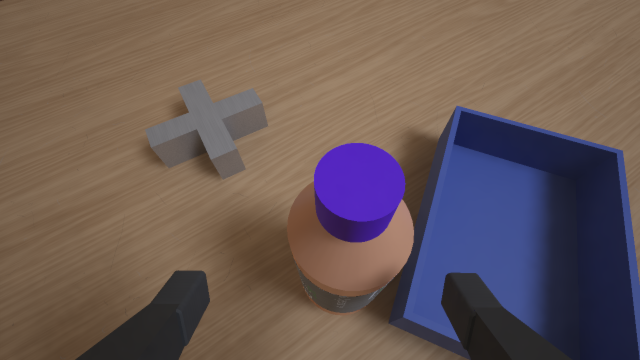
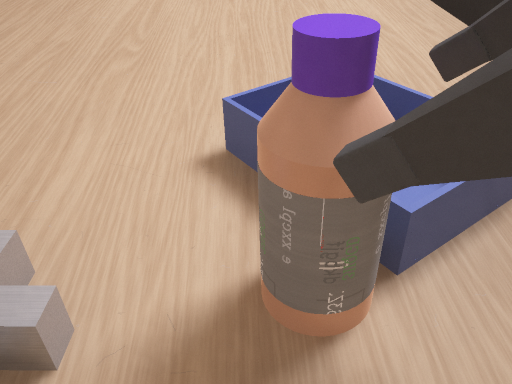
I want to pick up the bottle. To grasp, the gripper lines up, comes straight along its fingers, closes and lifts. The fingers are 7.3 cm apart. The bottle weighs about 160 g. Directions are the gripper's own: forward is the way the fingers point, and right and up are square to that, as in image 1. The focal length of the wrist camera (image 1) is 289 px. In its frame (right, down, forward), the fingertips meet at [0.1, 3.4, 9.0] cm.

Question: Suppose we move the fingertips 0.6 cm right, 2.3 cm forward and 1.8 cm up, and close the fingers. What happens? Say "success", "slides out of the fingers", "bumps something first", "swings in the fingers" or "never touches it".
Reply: success

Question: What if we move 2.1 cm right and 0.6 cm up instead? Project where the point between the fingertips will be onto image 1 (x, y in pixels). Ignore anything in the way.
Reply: [393, 273]

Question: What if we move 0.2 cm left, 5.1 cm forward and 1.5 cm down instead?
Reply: [319, 241]

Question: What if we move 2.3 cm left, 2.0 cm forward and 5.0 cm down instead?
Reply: [272, 350]

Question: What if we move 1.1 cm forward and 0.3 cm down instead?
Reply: [324, 272]

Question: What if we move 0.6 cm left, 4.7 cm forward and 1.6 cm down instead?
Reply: [312, 247]

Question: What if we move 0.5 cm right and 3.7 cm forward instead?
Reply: [337, 229]

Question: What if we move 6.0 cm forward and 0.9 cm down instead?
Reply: [324, 222]
